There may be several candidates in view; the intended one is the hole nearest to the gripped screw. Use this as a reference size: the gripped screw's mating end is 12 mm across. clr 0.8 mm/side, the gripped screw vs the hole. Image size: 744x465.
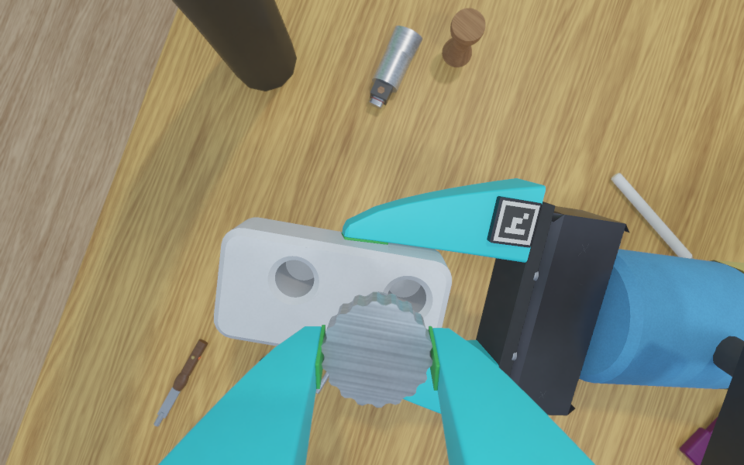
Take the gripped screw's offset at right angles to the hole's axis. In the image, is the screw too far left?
Yes

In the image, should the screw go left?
No

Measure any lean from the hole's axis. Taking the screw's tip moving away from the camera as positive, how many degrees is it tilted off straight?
4°

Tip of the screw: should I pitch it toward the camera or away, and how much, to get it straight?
Toward, 4°

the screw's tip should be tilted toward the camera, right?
yes

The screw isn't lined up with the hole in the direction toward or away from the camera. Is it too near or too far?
Too far

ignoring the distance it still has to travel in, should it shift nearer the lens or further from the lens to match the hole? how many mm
nearer the lens, 1 mm

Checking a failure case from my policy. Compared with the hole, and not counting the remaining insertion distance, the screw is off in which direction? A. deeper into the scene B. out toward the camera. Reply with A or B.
A
